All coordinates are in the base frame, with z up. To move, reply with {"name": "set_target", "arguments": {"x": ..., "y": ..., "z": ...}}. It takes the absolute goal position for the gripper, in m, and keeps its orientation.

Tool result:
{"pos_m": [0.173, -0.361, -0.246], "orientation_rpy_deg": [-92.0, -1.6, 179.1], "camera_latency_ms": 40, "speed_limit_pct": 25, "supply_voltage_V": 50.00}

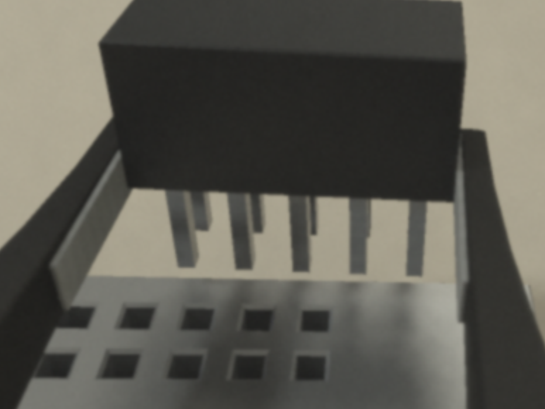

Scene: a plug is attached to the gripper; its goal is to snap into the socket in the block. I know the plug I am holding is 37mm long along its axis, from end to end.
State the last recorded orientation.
[-92.0, -1.6, 179.1]

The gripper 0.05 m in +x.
{"name": "set_target", "arguments": {"x": 0.223, "y": -0.361, "z": -0.246}}
